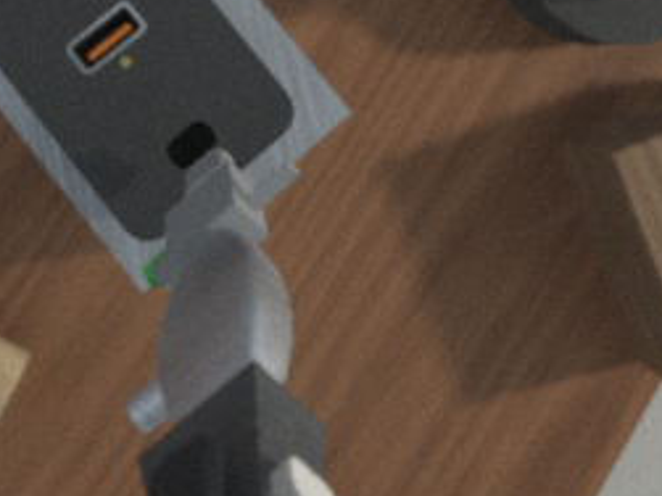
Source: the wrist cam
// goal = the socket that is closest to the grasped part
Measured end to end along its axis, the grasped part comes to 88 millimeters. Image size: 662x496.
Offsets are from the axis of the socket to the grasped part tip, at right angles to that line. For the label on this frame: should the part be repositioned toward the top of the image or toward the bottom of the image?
Top

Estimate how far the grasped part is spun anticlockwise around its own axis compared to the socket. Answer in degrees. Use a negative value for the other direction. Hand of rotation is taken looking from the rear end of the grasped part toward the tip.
4

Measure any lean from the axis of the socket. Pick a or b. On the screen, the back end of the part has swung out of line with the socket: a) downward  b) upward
a
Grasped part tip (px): (209, 169)
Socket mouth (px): (191, 144)
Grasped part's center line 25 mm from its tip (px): (216, 252)
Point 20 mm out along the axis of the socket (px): (192, 159)

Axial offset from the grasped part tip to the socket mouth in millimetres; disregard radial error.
Can't tell exactly from nearly end-on: about 0 to 11 mm. A side view would settle it.
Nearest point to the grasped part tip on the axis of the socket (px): (191, 149)
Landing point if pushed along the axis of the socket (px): (208, 163)
